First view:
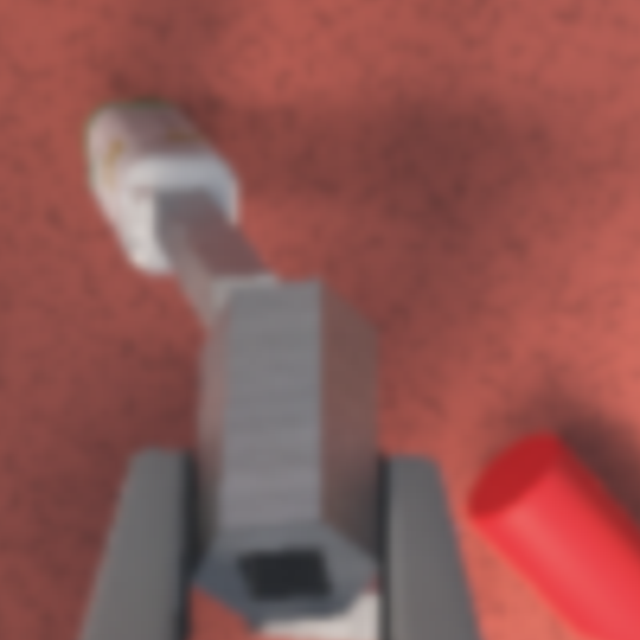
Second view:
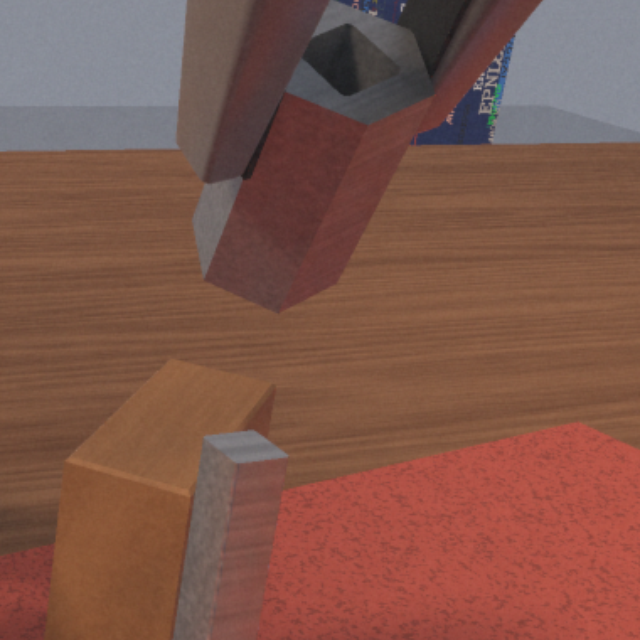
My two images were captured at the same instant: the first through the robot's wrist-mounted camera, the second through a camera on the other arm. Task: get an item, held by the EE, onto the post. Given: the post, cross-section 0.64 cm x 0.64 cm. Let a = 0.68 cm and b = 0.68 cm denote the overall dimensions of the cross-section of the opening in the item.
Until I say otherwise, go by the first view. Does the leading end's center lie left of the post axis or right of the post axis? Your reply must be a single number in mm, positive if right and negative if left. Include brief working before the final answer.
Leading end at (289, 335), post at (246, 310)
Gap along the axis ≈ 19.5 mm
Pushed straight on, it lands at (250, 281)
Its miss has a component of 4.7 px right
Scale that way ≈ 10.4 px/mm
Offset = 4.7 / 10.4 = 0.5 mm
Answer: 0.5
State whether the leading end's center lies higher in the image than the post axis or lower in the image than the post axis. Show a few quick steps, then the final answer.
Leading end at (289, 335), post at (246, 310)
Gap along the axis ≈ 19.5 mm
Pushed straight on, it lands at (250, 281)
Its miss has a component of 28.5 px up in the image
Scale that way ≈ 10.36 px/mm
Offset = 28.5 / 10.36 = 2.8 mm
Answer: Higher
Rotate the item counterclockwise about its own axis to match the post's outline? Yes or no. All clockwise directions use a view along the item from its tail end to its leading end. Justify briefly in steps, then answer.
Across its leading end, its midline runs from (208, 344) to (371, 326)
Matched to the post, that would run from (206, 331) to (372, 339)
So it's rolled about 13° counterclockwise
Answer: No
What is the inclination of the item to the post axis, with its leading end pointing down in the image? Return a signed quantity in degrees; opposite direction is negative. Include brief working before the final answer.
Leading end at (289, 335)
20 mm back along its center line: (286, 520)
If it were straight, that would be at (340, 405)
The difference has a component of 124.9 px down in the image
At about 12.15 px/mm, that's 124.9 / 12.15 = 10.3 mm
Its tail end leans asin(10.3 / 20) = 31° that way, so its leading end points up in the image
Answer: -31
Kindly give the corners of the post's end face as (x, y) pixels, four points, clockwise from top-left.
(212, 278), (278, 275), (279, 340), (214, 344)
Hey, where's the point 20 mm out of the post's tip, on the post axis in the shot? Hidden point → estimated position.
(286, 368)
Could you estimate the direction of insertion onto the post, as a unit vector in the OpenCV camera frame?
[-0.24, -0.41, 0.88]
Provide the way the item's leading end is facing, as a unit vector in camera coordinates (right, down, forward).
[-0.02, -0.83, 0.56]
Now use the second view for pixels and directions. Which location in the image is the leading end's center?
(262, 253)
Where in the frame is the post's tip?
(245, 446)
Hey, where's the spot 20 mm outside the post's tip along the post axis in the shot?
(276, 257)
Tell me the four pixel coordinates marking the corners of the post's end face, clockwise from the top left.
(201, 436), (254, 429), (290, 456), (236, 463)
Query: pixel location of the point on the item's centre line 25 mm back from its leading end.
(345, 62)
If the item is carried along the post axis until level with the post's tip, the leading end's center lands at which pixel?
(233, 434)
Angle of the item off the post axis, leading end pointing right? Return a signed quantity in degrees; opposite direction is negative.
-10
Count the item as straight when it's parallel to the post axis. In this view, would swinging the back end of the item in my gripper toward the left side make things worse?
No
